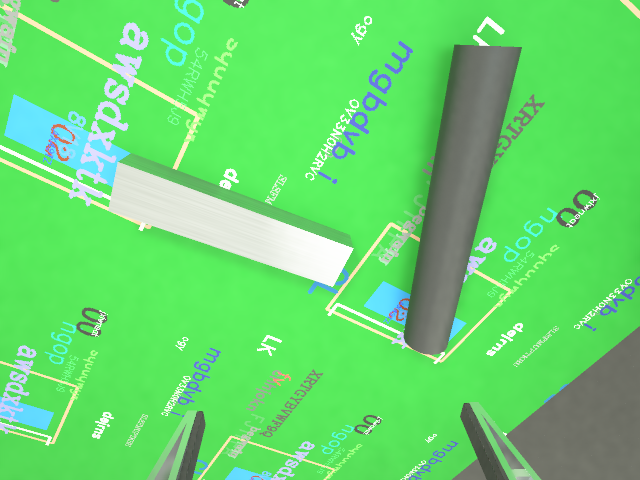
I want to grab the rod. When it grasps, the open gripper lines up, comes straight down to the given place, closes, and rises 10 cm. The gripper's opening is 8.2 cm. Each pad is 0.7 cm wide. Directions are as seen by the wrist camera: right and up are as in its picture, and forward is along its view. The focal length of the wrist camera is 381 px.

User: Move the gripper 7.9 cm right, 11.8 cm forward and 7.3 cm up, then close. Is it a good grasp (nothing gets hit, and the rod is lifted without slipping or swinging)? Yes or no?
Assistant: Yes

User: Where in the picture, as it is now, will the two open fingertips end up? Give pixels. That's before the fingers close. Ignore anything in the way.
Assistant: (388, 211) and (516, 210)

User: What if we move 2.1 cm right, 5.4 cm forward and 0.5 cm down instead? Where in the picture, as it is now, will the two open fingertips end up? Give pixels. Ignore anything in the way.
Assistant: (286, 373) and (462, 368)

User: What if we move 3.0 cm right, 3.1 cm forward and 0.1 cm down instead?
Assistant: (303, 382) and (506, 377)

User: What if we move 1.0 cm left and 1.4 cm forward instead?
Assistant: (189, 398) and (419, 391)

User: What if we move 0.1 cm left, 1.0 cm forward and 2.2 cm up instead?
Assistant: (211, 339) and (448, 334)

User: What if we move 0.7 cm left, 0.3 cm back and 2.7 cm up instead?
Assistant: (179, 334) and (443, 329)

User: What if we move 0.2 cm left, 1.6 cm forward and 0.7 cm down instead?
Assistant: (213, 415) and (439, 408)

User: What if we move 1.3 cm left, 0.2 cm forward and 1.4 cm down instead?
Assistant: (165, 457) and (418, 448)
